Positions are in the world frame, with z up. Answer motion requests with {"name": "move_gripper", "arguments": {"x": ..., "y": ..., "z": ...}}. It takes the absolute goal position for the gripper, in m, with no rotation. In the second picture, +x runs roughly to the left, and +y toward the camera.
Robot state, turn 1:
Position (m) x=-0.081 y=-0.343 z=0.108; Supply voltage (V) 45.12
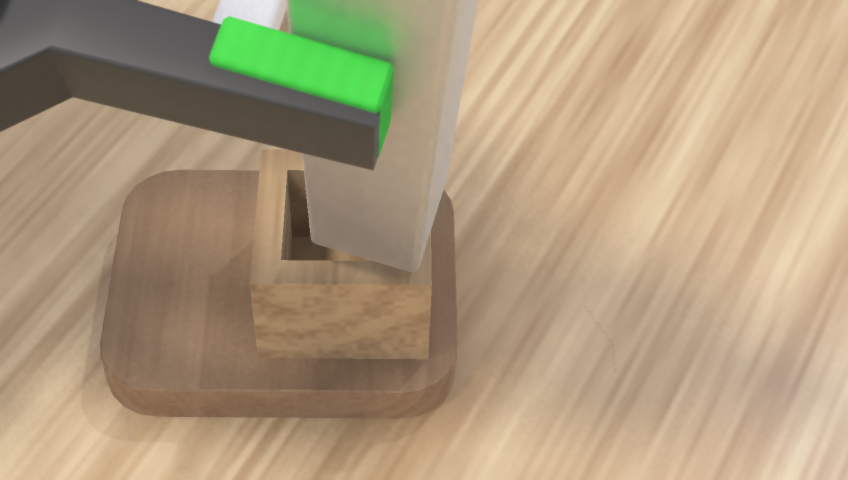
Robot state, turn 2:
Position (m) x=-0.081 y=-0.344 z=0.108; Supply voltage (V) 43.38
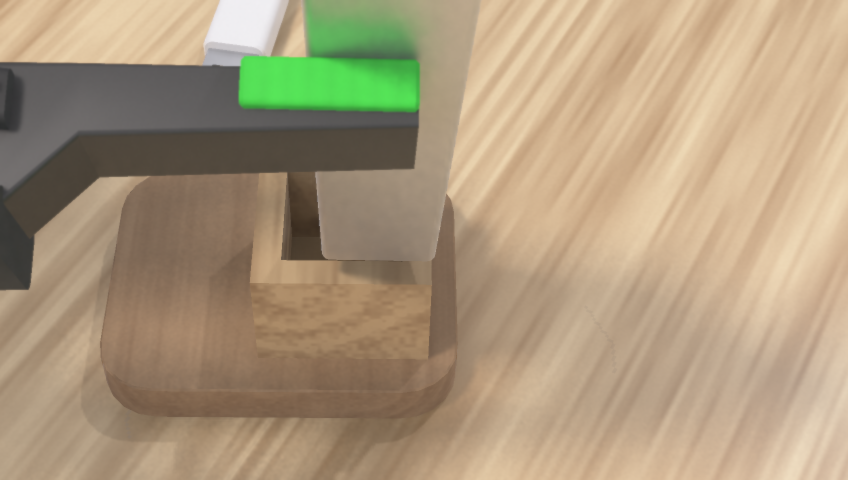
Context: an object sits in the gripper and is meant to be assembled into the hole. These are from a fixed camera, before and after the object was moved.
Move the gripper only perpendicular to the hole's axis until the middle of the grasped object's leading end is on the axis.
{"name": "move_gripper", "arguments": {"x": -0.074, "y": -0.350, "z": 0.108}}
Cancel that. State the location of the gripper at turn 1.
x=-0.081 y=-0.343 z=0.108
